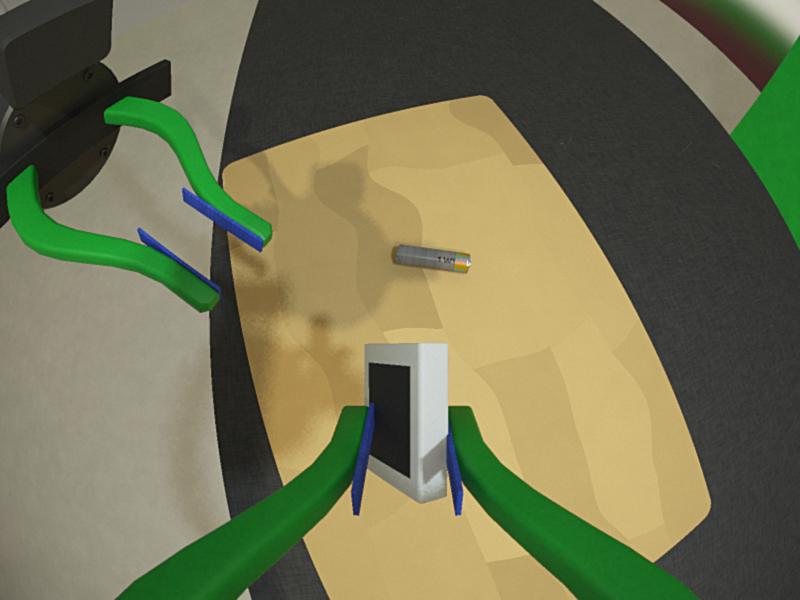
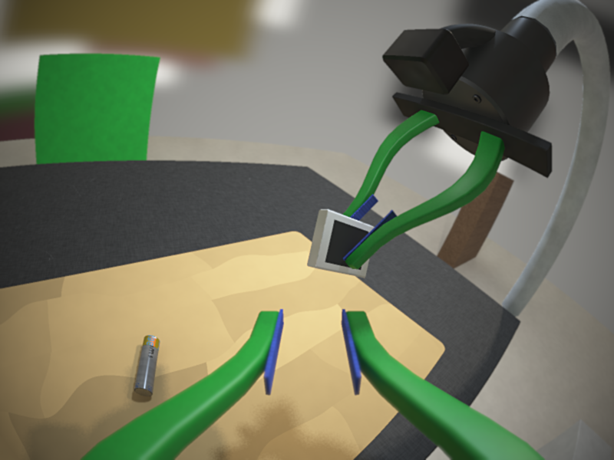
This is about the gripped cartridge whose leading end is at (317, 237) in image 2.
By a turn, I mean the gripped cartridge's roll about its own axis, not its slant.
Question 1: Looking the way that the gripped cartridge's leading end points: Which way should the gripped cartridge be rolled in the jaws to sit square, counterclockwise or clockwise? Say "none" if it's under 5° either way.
Counterclockwise
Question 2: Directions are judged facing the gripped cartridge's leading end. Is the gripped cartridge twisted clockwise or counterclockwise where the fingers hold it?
Counterclockwise
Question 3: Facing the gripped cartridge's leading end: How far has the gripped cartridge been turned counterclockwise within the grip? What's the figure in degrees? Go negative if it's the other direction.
30
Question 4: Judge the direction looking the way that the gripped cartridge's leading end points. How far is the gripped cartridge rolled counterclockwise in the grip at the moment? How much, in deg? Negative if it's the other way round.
-30
